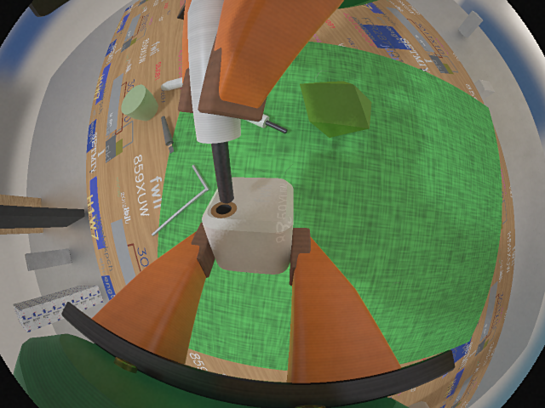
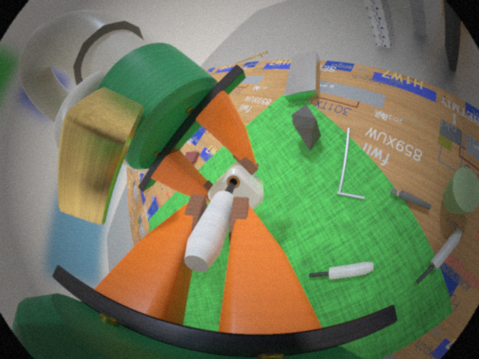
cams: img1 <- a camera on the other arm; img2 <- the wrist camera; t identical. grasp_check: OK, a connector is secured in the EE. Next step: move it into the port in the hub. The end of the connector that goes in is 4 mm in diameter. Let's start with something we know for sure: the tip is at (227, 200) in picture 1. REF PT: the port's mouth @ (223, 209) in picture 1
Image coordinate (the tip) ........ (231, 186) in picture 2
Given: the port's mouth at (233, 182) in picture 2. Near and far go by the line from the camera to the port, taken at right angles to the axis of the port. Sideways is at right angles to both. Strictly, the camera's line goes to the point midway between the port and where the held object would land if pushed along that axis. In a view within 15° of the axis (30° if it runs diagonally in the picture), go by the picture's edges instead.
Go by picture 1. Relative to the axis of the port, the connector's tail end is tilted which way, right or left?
Right
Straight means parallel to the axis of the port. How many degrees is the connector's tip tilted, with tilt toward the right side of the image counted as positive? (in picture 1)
-2°
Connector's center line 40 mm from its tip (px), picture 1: (213, 39)
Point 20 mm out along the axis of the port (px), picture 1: (211, 140)
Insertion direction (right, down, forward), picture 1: [0.02, 0.80, 0.60]
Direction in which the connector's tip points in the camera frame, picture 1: [0.00, 0.81, 0.59]
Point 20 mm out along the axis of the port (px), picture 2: (226, 197)
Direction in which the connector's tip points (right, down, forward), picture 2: [0.14, -0.33, 0.93]
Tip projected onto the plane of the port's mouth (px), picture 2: (232, 184)
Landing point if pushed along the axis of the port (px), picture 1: (228, 208)
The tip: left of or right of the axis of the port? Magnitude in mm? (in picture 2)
0 mm
